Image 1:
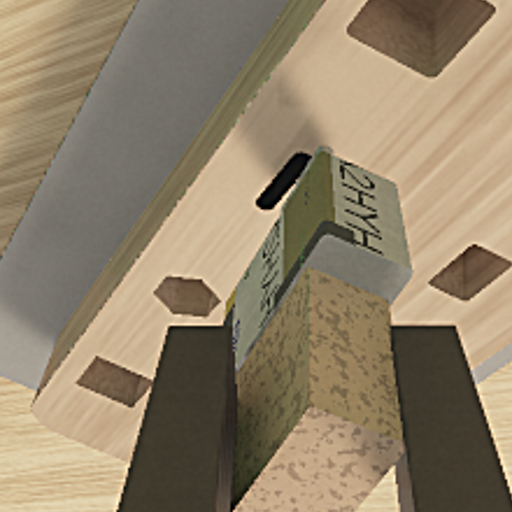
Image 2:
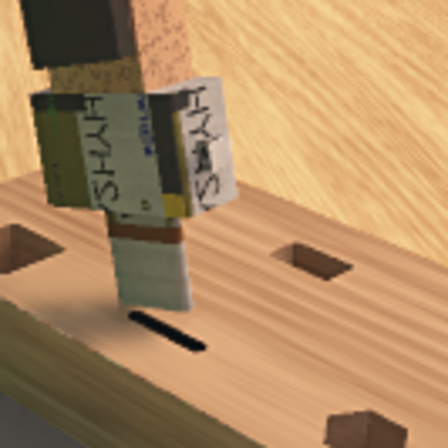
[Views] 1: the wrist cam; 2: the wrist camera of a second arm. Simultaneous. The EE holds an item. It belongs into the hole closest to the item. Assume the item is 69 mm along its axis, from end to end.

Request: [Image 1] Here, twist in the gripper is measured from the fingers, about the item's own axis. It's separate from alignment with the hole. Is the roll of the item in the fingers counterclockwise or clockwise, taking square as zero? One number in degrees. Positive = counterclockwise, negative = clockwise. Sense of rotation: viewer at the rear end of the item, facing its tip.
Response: -29
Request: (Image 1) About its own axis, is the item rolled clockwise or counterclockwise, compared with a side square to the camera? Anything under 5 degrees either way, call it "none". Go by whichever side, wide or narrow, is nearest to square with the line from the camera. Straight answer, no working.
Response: Clockwise
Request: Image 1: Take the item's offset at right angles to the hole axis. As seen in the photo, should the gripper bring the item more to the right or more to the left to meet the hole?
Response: It should bring it more to the left.
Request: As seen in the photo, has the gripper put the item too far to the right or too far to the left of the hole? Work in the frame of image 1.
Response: It has put it too far to the right.
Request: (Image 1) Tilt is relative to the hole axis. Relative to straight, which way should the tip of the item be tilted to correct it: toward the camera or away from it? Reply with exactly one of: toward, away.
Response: toward
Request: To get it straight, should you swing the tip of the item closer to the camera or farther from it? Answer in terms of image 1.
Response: closer
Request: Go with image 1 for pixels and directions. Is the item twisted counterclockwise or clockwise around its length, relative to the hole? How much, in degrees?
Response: Counterclockwise, 3 degrees
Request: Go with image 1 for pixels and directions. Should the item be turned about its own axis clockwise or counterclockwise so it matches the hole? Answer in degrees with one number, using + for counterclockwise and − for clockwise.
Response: -3
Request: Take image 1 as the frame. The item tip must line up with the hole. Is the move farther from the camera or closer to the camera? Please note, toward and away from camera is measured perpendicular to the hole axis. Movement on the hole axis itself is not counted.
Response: Farther
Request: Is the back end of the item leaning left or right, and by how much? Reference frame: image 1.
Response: Right, 5°
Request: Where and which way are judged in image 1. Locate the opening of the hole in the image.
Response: (283, 182)
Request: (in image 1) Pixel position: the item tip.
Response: (306, 180)
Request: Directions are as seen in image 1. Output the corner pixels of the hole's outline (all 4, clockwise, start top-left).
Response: (297, 149), (316, 158), (269, 213), (252, 204)
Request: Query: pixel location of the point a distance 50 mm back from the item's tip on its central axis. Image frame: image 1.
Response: (310, 374)
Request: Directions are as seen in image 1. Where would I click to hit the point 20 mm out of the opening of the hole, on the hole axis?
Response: (268, 261)
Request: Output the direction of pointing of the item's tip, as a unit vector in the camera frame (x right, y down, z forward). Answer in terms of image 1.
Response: [0.05, -0.45, 0.89]
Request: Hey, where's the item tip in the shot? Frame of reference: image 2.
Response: (156, 305)
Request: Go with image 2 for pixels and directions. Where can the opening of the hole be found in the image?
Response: (166, 330)
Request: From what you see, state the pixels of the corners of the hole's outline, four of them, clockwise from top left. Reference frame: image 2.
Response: (123, 315), (138, 308), (211, 346), (195, 354)
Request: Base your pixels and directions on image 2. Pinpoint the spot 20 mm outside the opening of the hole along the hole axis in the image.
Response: (170, 236)
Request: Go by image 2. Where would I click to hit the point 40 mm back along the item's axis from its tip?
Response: (124, 102)
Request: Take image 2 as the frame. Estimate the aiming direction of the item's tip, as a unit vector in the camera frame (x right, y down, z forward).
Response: [0.15, 0.93, 0.33]
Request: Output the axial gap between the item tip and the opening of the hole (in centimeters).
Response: 0.23 cm
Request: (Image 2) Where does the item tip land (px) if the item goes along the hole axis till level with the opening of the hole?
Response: (155, 316)
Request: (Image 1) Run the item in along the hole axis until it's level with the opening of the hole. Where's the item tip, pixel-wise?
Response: (307, 172)
